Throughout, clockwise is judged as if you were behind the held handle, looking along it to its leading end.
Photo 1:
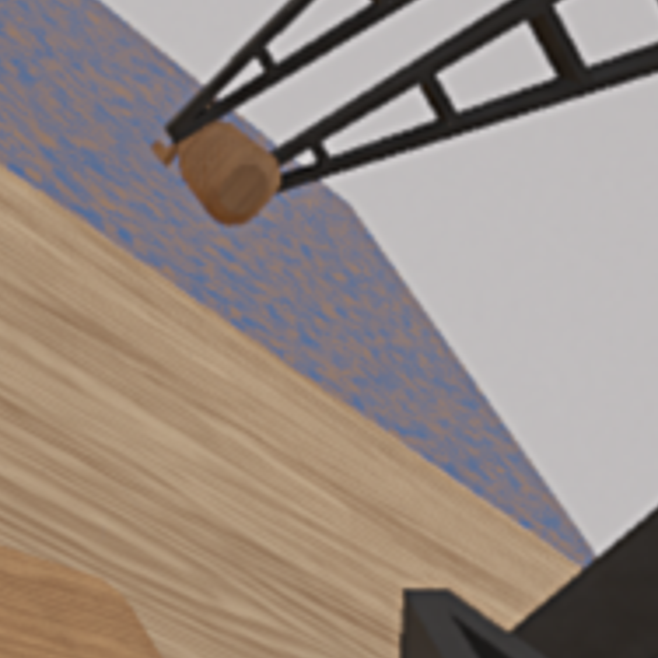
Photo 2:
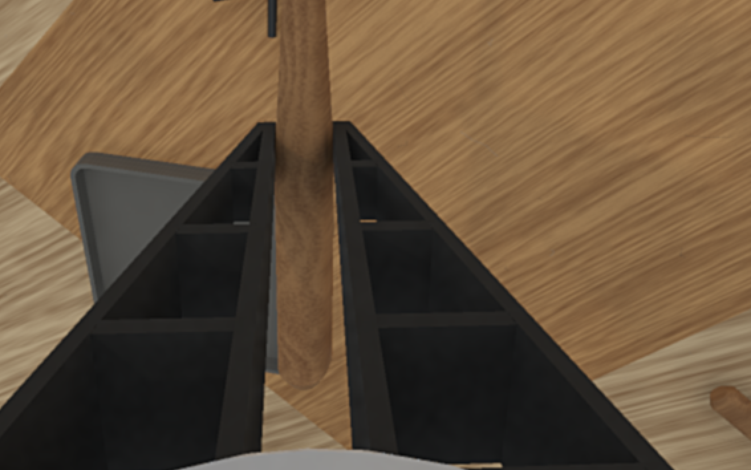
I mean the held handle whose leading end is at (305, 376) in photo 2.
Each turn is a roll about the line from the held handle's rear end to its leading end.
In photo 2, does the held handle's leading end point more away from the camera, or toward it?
Away

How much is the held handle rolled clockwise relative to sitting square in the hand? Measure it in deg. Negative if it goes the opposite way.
17

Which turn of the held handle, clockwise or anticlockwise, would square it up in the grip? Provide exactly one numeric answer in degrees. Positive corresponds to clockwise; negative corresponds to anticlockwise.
-17
